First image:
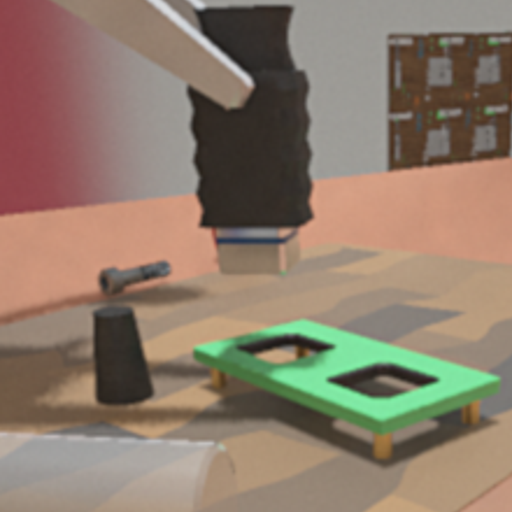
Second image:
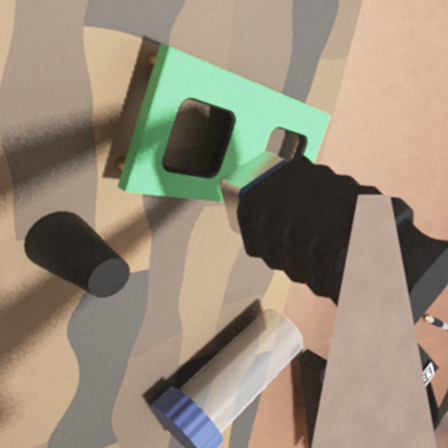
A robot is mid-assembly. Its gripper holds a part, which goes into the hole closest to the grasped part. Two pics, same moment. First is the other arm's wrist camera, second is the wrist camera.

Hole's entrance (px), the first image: (285, 346)
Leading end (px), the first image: (260, 267)
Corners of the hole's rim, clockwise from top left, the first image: (234, 347), (292, 332), (338, 346), (278, 363)
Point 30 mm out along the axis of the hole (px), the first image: (280, 250)
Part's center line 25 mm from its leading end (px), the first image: (254, 179)
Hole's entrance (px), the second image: (201, 140)
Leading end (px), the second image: (248, 190)
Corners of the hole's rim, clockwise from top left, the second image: (184, 97), (236, 114), (215, 177), (161, 168)
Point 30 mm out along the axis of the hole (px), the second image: (265, 171)
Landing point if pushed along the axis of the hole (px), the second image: (193, 162)
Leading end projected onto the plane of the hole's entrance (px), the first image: (265, 352)
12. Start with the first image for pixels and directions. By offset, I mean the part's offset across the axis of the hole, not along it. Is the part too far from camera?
No
